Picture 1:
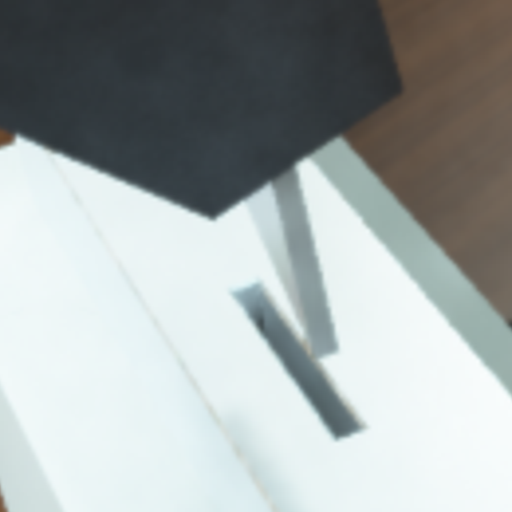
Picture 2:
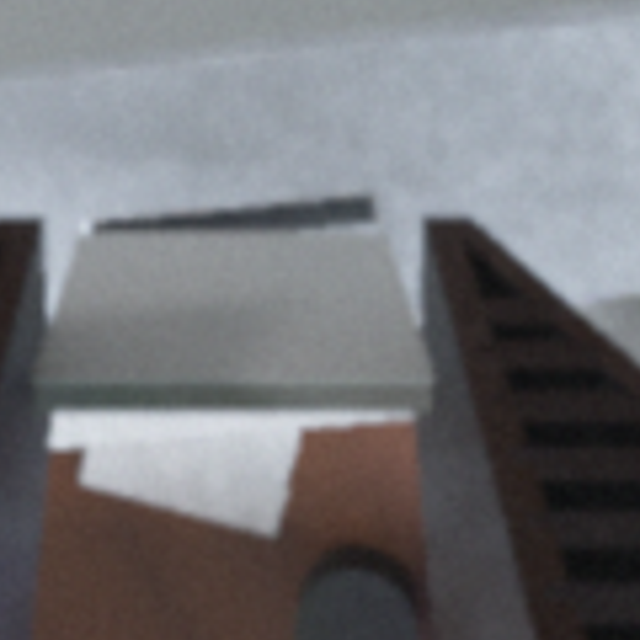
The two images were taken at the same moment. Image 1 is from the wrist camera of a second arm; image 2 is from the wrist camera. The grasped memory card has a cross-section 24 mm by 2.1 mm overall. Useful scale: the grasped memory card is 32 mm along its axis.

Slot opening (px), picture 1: (294, 354)
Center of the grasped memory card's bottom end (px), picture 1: (285, 264)
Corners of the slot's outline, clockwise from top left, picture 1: (231, 288), (255, 279), (363, 427), (336, 437)
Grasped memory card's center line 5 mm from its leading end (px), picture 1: (273, 218)
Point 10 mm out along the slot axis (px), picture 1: (277, 260)
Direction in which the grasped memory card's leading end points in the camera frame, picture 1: [0.13, 0.65, 0.75]
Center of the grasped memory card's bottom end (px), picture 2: (233, 245)
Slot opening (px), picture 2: (230, 223)
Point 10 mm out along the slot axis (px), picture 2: (215, 247)
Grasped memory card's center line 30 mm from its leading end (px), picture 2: (233, 385)
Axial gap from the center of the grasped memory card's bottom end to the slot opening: 10 mm
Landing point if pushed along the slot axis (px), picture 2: (246, 219)
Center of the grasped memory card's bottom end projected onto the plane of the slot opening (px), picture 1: (302, 362)

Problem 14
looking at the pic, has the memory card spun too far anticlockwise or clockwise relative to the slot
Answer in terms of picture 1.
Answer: clockwise

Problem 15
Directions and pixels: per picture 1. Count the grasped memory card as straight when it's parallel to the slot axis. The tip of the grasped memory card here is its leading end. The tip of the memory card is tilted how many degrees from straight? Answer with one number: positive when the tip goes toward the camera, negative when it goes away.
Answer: -7°

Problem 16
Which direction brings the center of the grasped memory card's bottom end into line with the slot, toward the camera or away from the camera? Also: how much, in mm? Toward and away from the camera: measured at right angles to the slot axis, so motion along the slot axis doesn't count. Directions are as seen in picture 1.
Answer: Away, 1 mm

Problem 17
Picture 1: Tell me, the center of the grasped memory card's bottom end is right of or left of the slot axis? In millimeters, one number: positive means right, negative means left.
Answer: 1

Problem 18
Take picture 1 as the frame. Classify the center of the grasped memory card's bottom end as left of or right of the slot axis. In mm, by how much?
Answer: Right, 1 mm

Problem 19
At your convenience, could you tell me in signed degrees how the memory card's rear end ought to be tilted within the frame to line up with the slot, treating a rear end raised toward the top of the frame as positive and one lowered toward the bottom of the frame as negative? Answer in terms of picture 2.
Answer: +5°

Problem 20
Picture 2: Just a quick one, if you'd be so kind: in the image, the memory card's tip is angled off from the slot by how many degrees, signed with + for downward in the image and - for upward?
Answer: -5°
